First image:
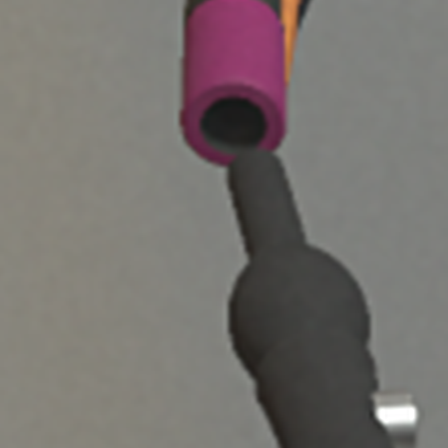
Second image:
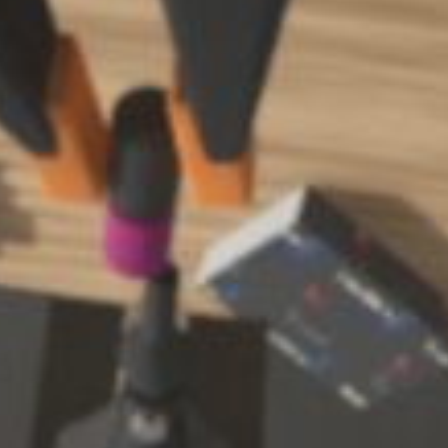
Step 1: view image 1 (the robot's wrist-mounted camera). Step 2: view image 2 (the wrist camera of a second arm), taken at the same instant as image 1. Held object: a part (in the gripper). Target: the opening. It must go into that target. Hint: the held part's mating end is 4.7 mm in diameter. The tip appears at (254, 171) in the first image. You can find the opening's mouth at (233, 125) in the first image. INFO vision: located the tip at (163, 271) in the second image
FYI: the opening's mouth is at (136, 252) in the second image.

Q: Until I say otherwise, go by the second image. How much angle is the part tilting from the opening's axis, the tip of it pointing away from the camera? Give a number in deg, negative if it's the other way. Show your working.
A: Tip at (163, 271)
30 mm back along its center line: (151, 400)
If it were straight, that would be at (149, 370)
The difference has a component of 30.6 px toward the camera
At about 6.3 px/mm, that's 30.6 / 6.3 = 4.9 mm
Its rear end leans asin(4.9 / 30) = 9° that way, so its tip points away from the camera
Answer: 9

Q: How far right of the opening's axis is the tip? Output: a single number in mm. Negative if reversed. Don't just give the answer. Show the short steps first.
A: Tip at (163, 271), opening at (136, 252)
Gap along the axis ≈ 1.0 mm
Pushed straight in, it lands at (163, 267)
Its miss has a component of 28.2 px right
Scale that way ≈ 8.09 px/mm
Offset = 28.2 / 8.09 = 3.5 mm
Answer: 3.5

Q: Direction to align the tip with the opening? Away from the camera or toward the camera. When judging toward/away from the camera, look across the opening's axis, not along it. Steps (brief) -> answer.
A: The second image: tip at (163, 271), opening at (136, 252)
The first image: tip at (254, 171), opening at (233, 125)
Let g be the gap along the axis, d the offset away from the second image's camera, and s the offset to the right in the second image
s ≈ 3.5 mm
In the second image it looks 2.1 mm out along the axis: 0.5 g - 0.87 d + 0.02 s = 2.1
In the first image it looks 1.6 mm across the axis (right is positive): -1.0 d - 0.03 s = 1.6
Solving: g = 1.1 mm, d = -1.7 mm
Answer: Away
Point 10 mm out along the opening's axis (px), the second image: (133, 290)
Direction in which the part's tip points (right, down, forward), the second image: [0.13, -0.59, -0.80]
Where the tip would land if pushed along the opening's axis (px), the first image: (254, 164)

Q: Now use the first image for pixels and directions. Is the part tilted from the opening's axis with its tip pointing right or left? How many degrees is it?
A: Left, 9 deg
